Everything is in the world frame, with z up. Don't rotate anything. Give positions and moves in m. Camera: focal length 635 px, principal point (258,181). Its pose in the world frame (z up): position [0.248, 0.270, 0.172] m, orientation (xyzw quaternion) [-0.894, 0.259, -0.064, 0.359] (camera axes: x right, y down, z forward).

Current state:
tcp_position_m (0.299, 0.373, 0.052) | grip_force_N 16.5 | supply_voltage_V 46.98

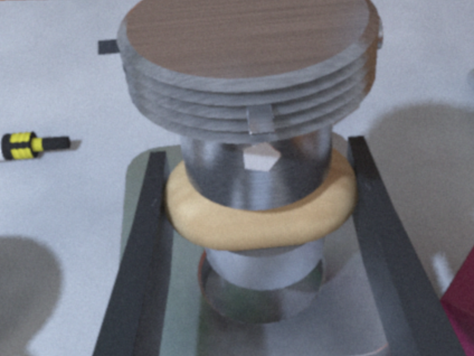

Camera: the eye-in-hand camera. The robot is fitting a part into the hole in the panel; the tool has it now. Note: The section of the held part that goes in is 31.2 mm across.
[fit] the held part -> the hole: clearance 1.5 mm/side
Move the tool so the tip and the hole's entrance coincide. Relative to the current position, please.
(-0.001, 0.002, -0.012)

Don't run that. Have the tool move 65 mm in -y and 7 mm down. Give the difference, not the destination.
(0.000, -0.065, -0.007)
